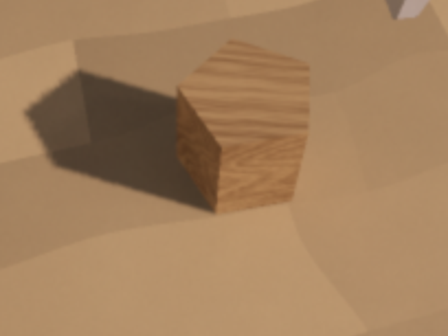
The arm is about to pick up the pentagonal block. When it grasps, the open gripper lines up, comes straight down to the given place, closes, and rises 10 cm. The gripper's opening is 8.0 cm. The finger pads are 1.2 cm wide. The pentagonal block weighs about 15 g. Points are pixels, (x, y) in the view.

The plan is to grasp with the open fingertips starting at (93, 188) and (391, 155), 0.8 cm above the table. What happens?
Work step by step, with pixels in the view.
Way in: clear.
The fingers overlap it by 2.5 cm from their tips.
Width at the pads: 3.0 cm
Once gripped, the pads press on it about 20° from head-on.
Weight: about 15 g
Center of mass: (245, 129), 0.8 cm horizontally from the middle of where it's gripped
The pads can hold that.
Answer: It's held firmly, and lifts cleanly.
